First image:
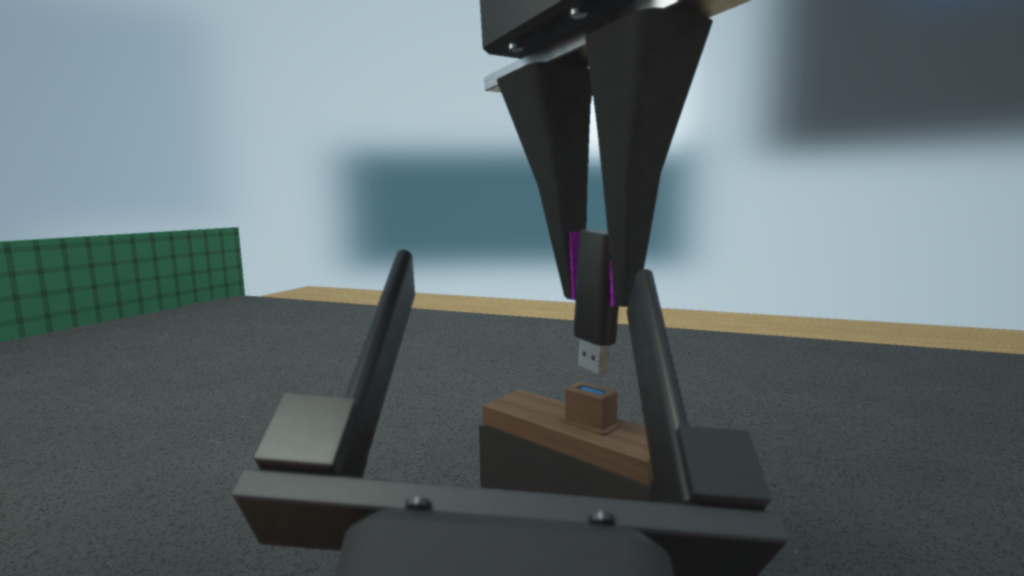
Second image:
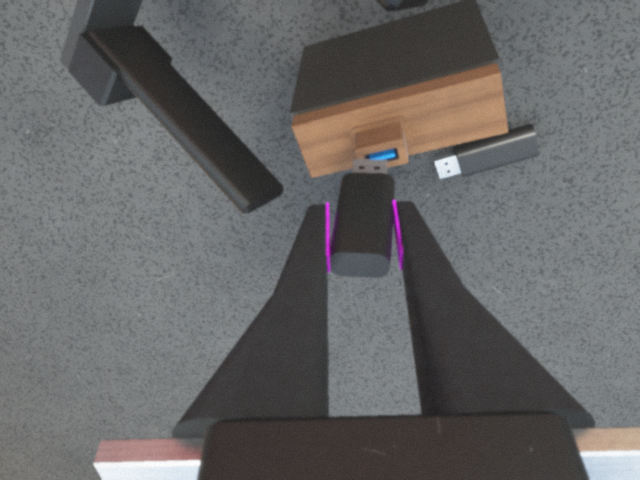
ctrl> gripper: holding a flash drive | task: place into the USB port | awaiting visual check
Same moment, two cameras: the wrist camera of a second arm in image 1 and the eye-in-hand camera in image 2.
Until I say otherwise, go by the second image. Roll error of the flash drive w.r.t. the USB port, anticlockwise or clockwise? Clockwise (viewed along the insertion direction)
clockwise
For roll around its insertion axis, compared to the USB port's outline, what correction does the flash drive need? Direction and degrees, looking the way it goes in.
Counterclockwise 15°
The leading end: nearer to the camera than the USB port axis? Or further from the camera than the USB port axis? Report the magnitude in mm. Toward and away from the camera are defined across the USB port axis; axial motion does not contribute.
nearer, 3 mm
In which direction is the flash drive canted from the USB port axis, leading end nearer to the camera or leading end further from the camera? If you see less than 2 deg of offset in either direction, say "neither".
neither
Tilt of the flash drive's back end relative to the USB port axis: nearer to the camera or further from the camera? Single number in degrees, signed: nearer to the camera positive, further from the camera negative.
-1
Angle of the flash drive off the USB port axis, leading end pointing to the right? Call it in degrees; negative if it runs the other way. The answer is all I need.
4
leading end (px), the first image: [592, 369]
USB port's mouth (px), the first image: [591, 389]
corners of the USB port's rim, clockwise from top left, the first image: [574, 387], [581, 384], [608, 391], [601, 394]
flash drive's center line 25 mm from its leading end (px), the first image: [596, 305]
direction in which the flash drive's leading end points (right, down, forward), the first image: [-0.03, 0.98, 0.21]
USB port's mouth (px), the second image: [381, 157]
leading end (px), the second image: [370, 164]
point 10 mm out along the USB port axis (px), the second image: [382, 171]
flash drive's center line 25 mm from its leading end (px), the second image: [365, 207]
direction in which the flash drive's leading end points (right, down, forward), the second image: [0.12, -0.66, 0.74]
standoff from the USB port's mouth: 10 mm
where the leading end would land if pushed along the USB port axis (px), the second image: [370, 149]
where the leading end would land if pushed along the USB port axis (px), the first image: [591, 394]
